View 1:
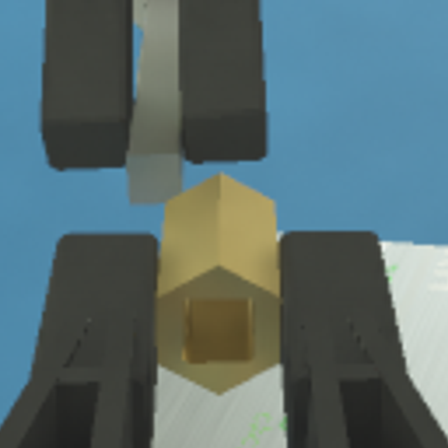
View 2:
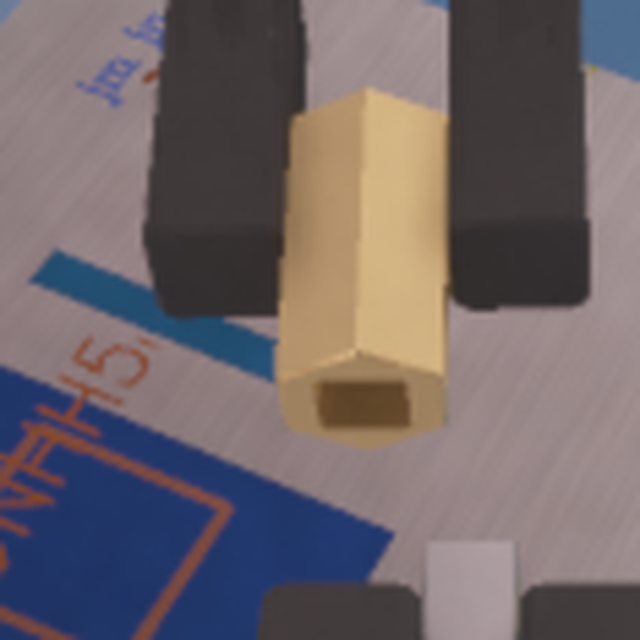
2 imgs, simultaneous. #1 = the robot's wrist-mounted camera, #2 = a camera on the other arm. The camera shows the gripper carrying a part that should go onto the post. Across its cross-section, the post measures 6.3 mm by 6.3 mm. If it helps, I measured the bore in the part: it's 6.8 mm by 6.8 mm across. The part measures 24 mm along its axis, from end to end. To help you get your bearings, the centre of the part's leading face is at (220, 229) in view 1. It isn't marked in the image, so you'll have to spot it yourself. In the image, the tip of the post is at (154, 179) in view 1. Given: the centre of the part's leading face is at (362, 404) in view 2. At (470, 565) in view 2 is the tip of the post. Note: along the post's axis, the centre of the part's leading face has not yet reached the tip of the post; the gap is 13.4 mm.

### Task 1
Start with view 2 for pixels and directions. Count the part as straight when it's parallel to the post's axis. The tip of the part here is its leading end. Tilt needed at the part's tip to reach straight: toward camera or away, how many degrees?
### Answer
Toward, 3°
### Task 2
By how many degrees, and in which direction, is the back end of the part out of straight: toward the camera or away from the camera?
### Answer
3°, toward the camera
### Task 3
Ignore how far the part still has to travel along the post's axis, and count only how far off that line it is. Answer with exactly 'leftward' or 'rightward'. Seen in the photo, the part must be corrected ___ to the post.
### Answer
rightward
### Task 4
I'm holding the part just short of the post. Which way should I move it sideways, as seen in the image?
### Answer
Right.
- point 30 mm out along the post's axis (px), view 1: (143, 305)
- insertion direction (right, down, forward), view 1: [-0.03, -0.28, 0.96]
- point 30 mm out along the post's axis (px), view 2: (470, 221)
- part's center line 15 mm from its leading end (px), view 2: (369, 234)
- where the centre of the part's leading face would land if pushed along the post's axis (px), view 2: (357, 567)
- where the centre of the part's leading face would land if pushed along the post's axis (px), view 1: (220, 178)
